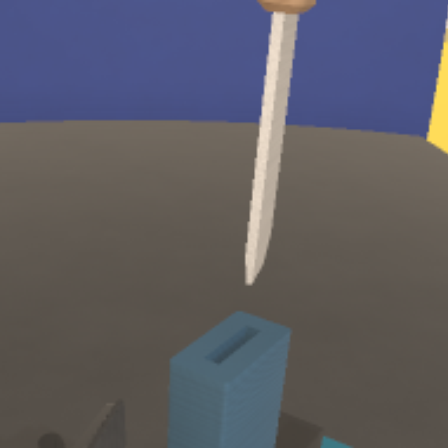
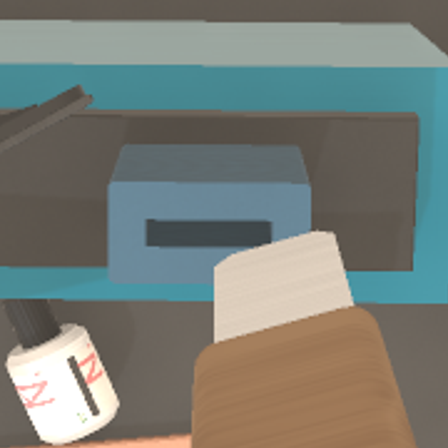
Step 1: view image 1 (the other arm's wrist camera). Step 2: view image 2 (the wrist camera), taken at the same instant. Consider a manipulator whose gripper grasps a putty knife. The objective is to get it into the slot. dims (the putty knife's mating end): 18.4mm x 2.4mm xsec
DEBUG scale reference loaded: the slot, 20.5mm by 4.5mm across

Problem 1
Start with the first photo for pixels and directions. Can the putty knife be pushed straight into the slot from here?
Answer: Not yet. Turn the putty knife 16.6° clockwise, as seen from its tail end. Move the putty knife 3.7 mm to the left and 9.5 mm toward the viewer. Then slide it straight in.
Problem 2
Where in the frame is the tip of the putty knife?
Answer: [255, 273]
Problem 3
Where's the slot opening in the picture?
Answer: [233, 343]
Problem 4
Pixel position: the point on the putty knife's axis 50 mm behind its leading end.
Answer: [279, 73]
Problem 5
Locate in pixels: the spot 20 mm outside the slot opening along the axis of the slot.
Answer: [240, 270]
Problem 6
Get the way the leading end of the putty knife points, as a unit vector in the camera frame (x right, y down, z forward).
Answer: [-0.10, 0.81, 0.58]
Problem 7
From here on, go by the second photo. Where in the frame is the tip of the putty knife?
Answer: [274, 246]
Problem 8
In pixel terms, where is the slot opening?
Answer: [208, 233]
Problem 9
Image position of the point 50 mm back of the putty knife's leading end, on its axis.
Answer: [285, 328]
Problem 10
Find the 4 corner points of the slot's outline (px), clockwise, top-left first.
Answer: [145, 219], [273, 220], [272, 248], [145, 246]
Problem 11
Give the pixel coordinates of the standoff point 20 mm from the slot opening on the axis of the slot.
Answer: [208, 258]
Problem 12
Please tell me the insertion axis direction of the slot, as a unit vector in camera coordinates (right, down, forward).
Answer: [0.02, -0.31, 0.95]
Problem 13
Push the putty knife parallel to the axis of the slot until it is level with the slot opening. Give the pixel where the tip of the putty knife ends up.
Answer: [272, 227]
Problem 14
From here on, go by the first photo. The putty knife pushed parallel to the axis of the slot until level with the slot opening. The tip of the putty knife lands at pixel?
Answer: [249, 326]
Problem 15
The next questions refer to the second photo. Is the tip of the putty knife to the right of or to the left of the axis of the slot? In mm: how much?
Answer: right, 10.2 mm
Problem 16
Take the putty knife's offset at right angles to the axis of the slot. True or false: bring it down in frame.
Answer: True
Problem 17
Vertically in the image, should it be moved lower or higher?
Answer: Lower
